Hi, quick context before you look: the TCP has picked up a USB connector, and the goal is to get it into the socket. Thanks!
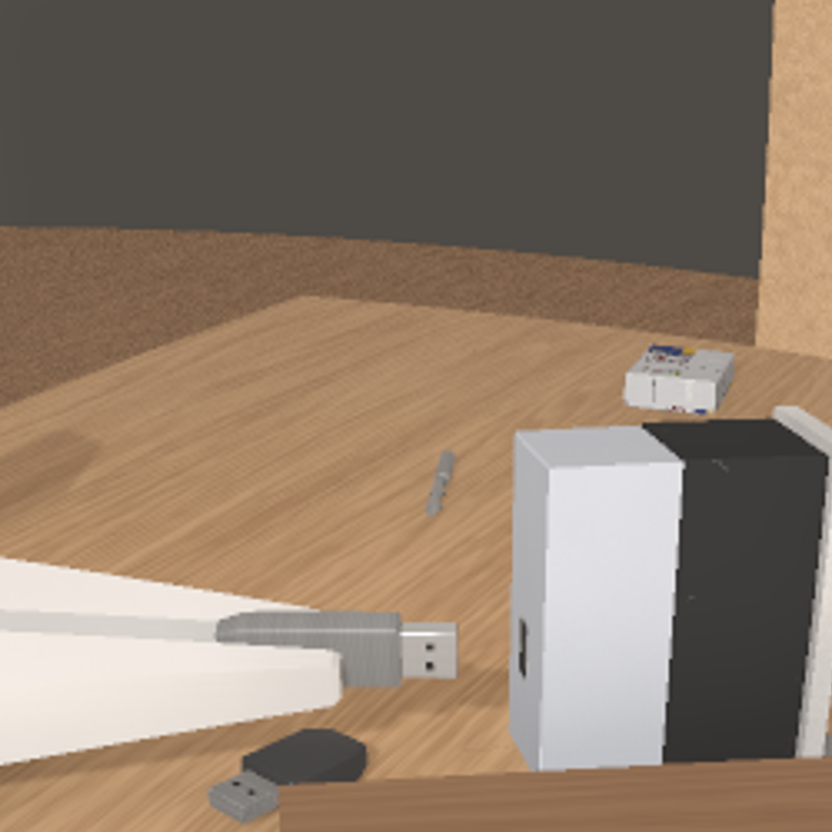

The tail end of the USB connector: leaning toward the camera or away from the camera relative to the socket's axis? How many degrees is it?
13° away
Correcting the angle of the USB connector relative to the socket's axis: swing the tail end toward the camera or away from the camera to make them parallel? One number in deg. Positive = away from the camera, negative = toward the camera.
-13
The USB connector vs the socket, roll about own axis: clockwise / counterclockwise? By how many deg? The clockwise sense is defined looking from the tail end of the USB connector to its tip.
Can't tell exactly from this view: probably between 27° clockwise and 1° counterclockwise. A closer look or another angle would help.
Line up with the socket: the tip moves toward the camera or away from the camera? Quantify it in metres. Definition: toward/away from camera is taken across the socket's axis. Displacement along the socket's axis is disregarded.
Can't tell exactly from this view: somewhere between 0.002 m toward and 0.010 m away. A closer look or another angle would help.
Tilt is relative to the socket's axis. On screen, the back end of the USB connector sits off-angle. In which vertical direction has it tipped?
Up
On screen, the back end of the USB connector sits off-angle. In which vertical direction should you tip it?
Down
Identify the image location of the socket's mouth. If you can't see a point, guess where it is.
(523, 648)
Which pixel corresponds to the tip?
(457, 650)
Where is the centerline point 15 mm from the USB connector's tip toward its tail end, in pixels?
(387, 650)
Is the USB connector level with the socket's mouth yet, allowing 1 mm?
no
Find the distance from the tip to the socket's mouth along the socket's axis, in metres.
0.015
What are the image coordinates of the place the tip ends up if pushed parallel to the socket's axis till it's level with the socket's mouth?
(524, 644)
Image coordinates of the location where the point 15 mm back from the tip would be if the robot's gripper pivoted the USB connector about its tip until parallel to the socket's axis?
(388, 657)
